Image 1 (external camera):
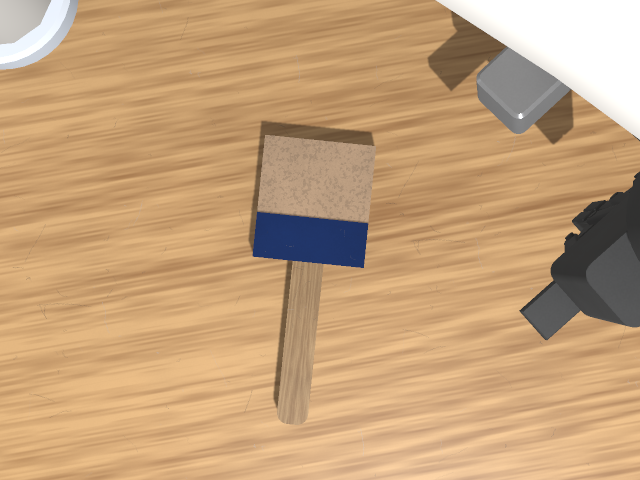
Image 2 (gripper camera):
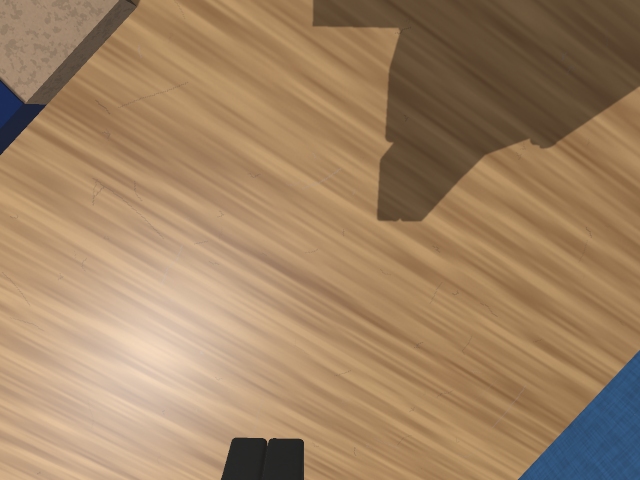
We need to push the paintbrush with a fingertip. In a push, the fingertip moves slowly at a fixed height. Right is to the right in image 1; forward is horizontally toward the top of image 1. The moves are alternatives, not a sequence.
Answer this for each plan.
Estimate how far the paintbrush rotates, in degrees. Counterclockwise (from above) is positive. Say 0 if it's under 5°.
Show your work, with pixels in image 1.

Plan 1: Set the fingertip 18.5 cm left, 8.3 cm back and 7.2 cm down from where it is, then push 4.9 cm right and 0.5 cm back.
Center of mass: (309, 247)
Path: (244, 370) to (328, 379)
Looking along the push, its line passes 7.5 cm right of the center of mass.
Pushing on the right turns it counterclockwise.
Answer: 21

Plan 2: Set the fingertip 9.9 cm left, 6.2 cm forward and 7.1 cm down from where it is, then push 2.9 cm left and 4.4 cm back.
Center of mass: (309, 247)
Path: (392, 122) to (341, 198)
The line of the push goes through the center of mass.
That leaves almost no lever to turn it.
Answer: 0
